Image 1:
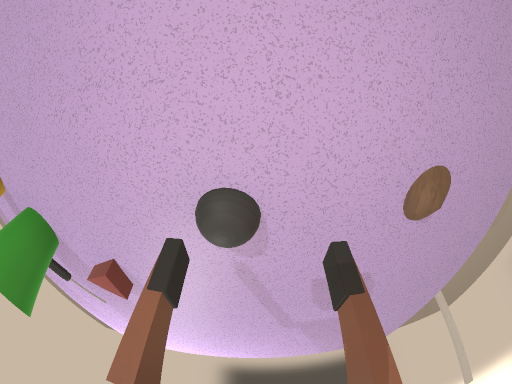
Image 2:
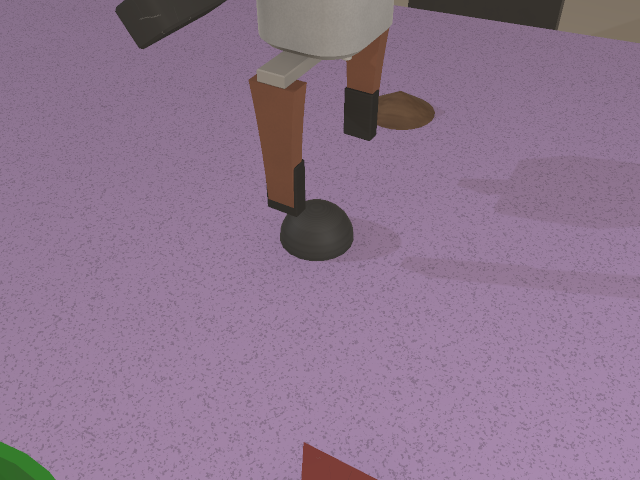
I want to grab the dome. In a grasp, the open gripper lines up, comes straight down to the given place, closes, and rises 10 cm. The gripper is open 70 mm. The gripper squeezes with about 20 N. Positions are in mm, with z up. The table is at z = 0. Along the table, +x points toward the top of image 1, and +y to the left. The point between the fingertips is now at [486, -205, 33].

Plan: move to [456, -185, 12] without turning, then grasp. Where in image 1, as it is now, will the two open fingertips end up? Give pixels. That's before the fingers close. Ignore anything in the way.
[176, 252] and [278, 256]

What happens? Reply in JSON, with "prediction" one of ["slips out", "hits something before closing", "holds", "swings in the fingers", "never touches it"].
{"prediction": "never touches it"}

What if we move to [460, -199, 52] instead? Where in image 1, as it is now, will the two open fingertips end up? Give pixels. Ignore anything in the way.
[181, 304] and [310, 308]

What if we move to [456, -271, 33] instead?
[306, 282] and [398, 271]

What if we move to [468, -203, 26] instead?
[193, 260] and [312, 262]

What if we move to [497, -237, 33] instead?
[250, 237] and [386, 234]

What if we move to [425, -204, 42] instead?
[204, 312] and [304, 314]
